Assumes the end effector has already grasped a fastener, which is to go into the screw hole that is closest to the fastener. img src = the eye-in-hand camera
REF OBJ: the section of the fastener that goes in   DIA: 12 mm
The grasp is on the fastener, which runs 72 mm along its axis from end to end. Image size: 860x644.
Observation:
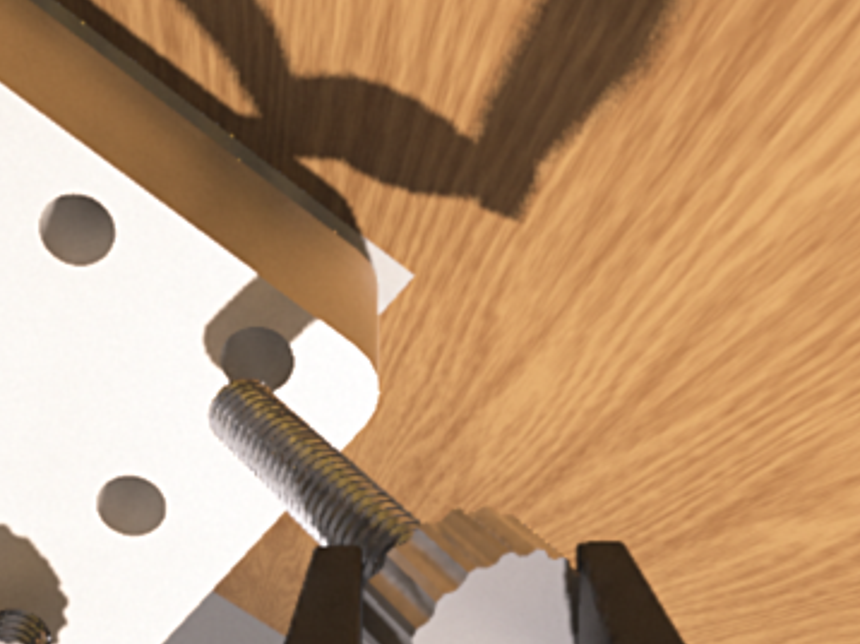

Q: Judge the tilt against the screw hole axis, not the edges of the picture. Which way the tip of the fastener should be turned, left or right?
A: It should be turned to the right.
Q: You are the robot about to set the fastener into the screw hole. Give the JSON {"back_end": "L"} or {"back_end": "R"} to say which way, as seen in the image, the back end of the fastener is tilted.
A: {"back_end": "R"}
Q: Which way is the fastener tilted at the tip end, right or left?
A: Left
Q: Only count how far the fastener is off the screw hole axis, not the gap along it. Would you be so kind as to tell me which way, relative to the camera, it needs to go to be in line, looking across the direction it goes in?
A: Toward the camera
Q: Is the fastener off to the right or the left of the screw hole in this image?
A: The left
